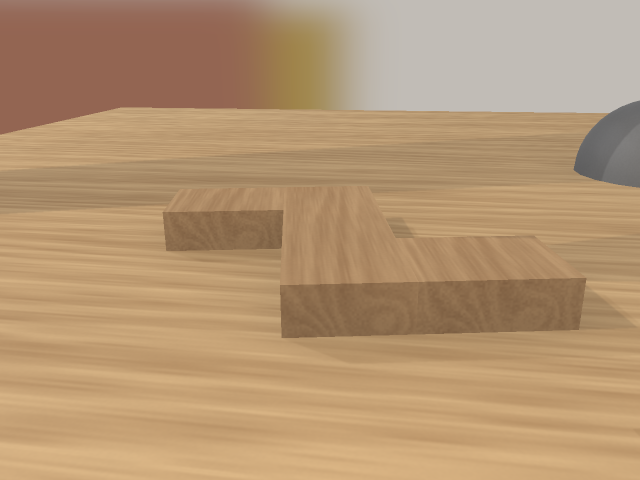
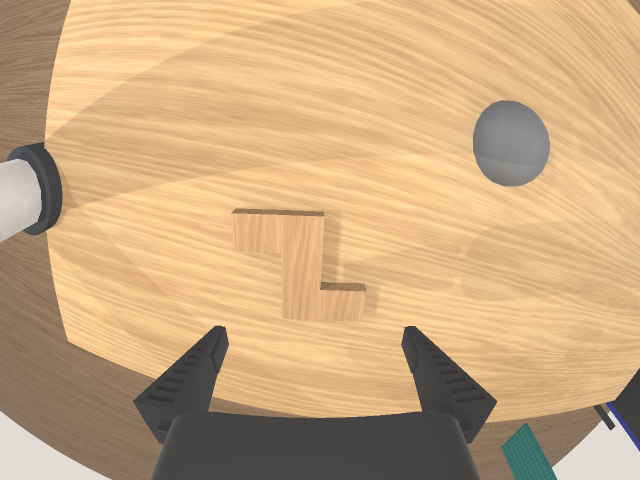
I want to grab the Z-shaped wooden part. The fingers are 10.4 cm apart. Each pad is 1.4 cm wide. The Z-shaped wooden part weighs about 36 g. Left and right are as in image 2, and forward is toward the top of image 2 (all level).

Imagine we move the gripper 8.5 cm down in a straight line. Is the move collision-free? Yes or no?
No
